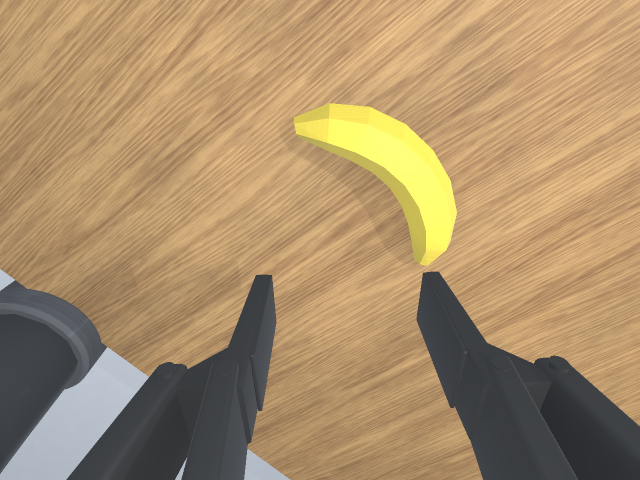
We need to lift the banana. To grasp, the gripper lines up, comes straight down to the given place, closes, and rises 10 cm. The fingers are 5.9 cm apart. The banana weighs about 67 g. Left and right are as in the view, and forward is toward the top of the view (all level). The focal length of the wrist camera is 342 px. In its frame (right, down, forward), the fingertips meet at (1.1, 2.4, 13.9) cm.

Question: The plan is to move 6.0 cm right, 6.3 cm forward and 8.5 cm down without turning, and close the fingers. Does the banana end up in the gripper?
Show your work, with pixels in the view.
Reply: Open fingertips: (394, 110) and (502, 108)
Their height above the table: 1.2 cm
Way in: a finger hits the banana at (394, 137).
Answer: No.
